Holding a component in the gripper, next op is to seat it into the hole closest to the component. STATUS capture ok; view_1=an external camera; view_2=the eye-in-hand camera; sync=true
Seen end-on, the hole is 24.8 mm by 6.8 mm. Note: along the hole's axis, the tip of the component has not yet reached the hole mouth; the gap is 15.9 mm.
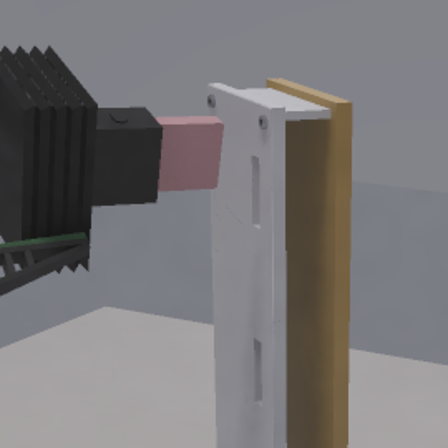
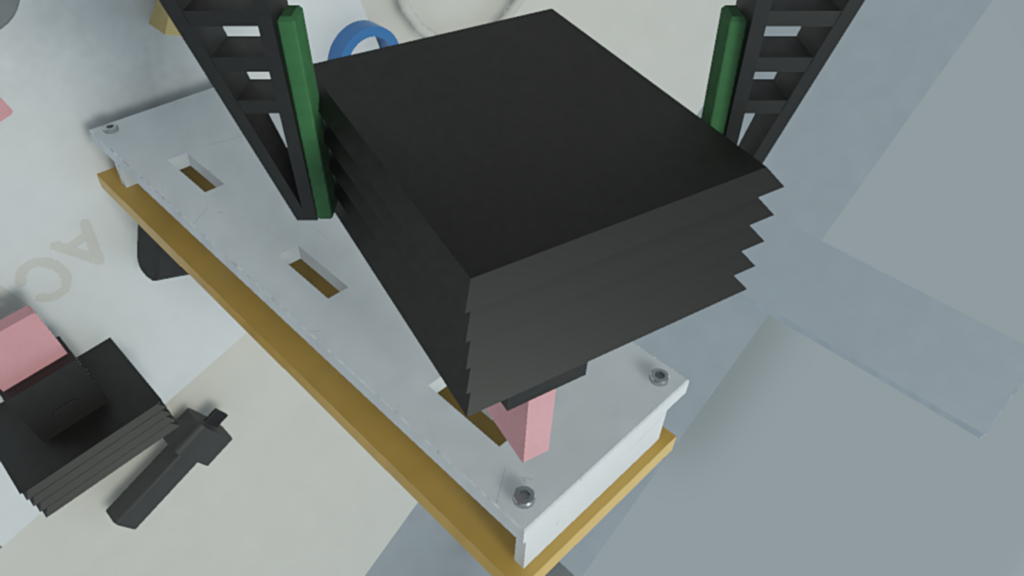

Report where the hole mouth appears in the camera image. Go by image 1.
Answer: (255, 192)

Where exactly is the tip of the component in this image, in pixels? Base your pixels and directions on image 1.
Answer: (217, 152)

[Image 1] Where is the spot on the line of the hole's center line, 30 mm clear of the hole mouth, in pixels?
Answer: (174, 198)

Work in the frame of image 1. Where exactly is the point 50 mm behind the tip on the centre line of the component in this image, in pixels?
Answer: (73, 158)

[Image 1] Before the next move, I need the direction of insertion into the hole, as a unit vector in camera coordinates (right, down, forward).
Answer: [0.88, -0.16, 0.45]

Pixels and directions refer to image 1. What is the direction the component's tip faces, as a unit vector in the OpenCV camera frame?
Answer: [0.86, -0.15, 0.49]

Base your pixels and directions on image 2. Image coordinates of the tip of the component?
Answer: (505, 416)

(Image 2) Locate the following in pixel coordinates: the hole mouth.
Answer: (473, 407)

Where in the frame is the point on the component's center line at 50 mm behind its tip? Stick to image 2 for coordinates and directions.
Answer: (514, 236)

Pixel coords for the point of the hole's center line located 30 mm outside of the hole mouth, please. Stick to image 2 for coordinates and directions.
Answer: (473, 318)

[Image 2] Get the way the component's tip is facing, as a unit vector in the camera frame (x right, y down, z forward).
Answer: [-0.03, 0.71, 0.71]

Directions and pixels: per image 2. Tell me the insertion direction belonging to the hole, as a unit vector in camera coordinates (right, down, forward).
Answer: [-0.04, 0.73, 0.68]

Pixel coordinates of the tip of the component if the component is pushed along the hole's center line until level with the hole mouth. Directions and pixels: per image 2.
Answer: (503, 459)

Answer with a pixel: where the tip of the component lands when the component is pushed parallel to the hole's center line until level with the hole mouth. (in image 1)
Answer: (261, 150)

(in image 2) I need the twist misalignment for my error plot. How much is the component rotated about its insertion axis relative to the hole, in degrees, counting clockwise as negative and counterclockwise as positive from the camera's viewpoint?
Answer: -15°

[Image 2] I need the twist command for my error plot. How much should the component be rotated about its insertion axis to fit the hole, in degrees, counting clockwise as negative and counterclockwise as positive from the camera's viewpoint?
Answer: 15°

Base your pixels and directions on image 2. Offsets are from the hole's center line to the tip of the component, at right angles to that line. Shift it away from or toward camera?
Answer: Away

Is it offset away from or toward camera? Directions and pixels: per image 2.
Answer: Toward

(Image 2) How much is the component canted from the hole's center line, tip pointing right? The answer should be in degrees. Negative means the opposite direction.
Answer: 0

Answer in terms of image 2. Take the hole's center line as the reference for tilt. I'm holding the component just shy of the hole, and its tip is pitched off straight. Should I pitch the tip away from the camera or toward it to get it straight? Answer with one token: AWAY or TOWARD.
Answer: TOWARD

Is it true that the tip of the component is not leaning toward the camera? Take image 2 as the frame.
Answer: Yes

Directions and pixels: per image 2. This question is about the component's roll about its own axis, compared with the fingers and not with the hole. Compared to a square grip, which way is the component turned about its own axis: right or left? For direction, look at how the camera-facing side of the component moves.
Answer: Right

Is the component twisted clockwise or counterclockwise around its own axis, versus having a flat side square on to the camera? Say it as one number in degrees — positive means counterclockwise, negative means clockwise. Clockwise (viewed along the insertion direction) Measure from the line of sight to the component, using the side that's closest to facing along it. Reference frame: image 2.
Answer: +32

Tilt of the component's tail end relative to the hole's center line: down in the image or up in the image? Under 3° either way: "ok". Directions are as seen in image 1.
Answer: ok

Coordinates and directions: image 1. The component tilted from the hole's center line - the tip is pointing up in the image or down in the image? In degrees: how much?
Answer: Down, 1°

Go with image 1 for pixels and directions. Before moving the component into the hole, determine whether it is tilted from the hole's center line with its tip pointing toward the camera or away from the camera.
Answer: Away

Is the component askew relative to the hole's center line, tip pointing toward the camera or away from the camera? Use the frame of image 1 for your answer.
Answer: Away
